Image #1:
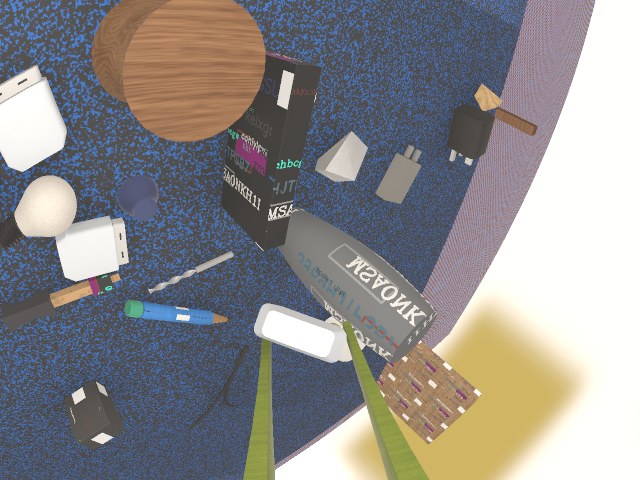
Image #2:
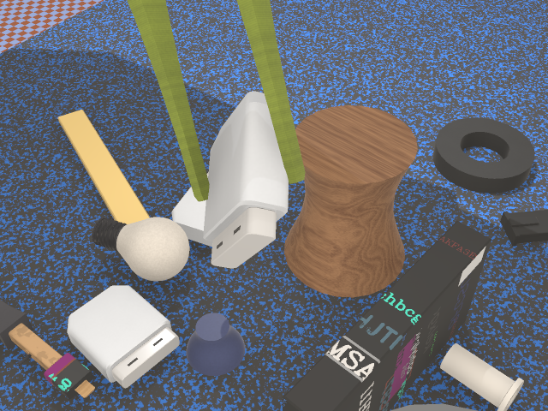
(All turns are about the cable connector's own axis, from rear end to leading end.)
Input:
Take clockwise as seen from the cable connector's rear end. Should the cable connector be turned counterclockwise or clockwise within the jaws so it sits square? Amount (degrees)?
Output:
28° counterclockwise

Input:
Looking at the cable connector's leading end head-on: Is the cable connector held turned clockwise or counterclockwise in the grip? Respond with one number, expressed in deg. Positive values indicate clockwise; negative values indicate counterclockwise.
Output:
-28

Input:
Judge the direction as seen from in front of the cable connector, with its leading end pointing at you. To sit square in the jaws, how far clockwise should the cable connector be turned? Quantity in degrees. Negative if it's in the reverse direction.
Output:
28
